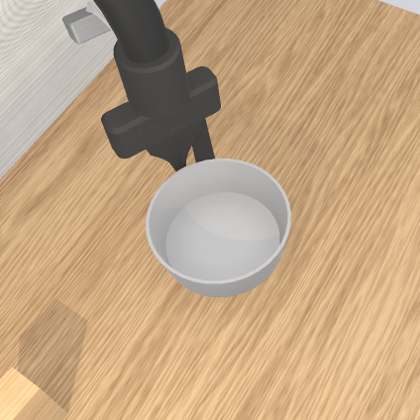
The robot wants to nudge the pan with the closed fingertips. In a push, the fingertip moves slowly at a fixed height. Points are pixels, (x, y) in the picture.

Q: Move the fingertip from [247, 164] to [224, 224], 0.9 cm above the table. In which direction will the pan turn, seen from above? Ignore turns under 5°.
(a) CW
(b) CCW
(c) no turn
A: c
